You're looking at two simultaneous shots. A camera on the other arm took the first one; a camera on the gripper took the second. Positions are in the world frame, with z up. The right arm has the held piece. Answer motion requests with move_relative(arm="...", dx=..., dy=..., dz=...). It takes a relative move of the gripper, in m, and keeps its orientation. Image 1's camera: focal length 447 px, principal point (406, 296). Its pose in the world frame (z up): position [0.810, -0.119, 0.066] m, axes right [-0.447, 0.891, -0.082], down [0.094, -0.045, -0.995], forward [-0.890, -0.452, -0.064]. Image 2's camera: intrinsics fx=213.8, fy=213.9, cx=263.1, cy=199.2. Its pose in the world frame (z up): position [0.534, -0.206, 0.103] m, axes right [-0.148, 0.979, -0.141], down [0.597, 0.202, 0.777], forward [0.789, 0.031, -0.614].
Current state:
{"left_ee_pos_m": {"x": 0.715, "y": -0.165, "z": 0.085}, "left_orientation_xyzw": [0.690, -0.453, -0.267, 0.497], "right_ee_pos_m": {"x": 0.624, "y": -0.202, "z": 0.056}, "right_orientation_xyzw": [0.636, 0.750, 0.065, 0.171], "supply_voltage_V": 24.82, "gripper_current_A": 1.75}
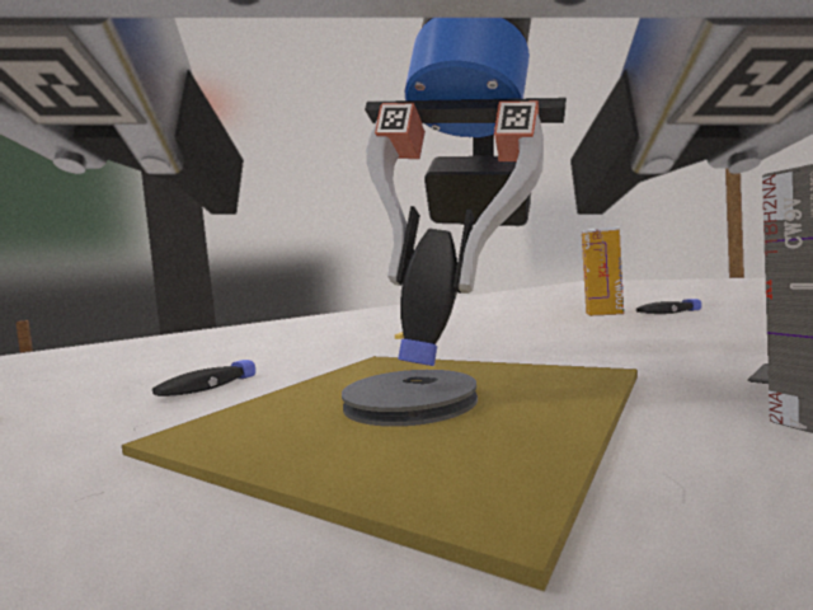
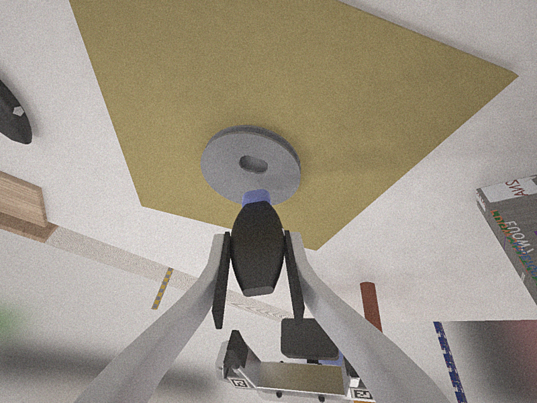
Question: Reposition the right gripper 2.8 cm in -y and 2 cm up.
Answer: move_relative(arm="right", dx=0.000, dy=-0.028, dz=0.020)
